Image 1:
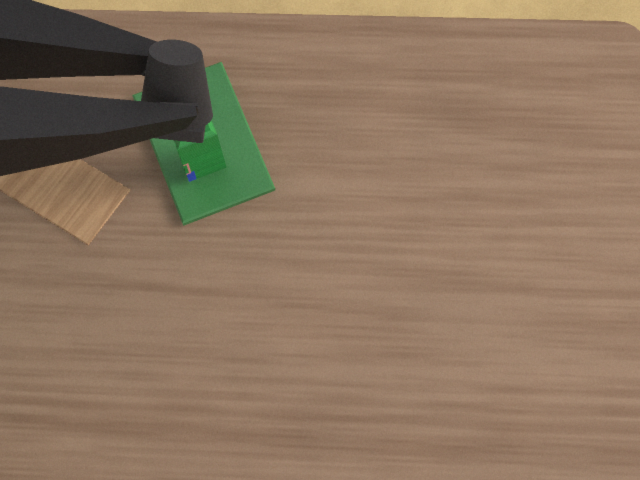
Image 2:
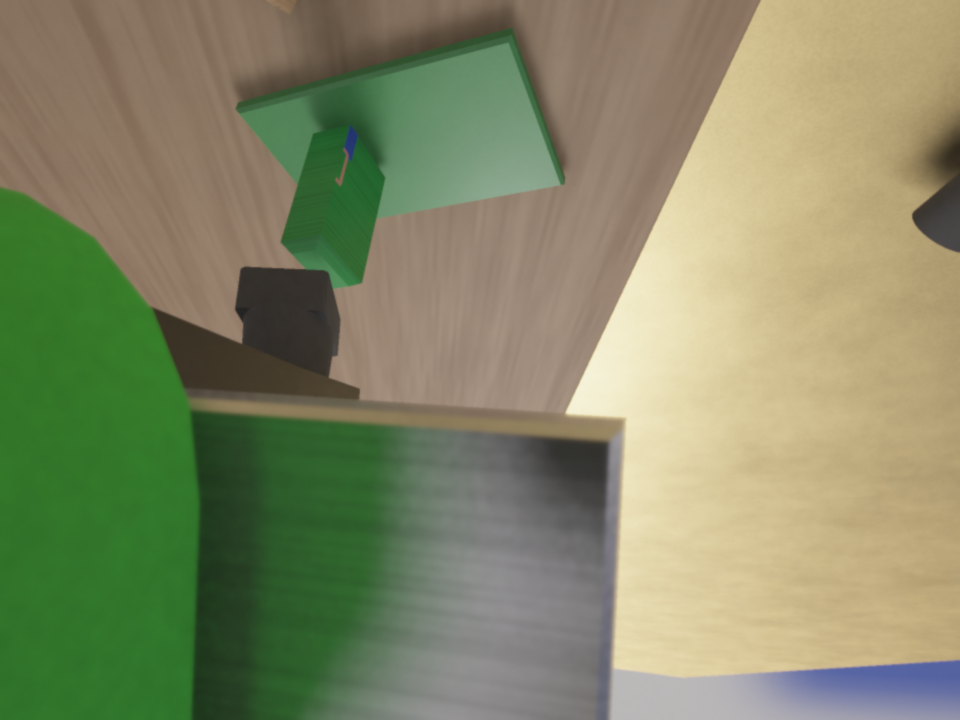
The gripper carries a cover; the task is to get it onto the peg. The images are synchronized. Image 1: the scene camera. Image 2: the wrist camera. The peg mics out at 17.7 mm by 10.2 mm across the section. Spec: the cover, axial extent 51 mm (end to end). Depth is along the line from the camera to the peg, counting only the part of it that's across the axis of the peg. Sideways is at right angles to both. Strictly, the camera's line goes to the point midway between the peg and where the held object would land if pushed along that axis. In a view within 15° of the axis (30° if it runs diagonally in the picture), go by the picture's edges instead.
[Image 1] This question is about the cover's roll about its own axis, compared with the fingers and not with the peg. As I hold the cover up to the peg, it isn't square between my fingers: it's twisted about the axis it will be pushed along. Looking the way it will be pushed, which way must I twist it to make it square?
Counterclockwise

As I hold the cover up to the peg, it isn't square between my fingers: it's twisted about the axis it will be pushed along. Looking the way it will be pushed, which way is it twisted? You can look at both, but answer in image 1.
Clockwise

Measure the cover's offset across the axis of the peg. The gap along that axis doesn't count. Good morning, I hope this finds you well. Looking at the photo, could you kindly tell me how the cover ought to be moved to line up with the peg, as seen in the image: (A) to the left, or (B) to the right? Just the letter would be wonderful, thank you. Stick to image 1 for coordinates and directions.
B

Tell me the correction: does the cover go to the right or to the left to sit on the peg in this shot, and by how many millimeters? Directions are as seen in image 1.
To the right, 6 millimeters

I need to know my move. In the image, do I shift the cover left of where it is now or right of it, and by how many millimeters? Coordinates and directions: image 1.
Right of it, 6 mm

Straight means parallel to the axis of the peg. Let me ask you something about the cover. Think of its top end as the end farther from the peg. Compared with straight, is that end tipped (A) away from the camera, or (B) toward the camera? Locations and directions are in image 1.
A

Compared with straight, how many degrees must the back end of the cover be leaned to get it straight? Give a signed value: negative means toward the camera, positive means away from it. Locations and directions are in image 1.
-3°

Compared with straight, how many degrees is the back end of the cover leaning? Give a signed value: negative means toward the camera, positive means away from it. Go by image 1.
+3°

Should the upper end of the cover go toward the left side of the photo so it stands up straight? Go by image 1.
Yes

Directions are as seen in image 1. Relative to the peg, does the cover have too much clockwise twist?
Yes.

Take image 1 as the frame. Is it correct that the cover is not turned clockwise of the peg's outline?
No

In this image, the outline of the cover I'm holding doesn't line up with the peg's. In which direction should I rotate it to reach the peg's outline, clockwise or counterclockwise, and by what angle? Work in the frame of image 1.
Counterclockwise, 26°.
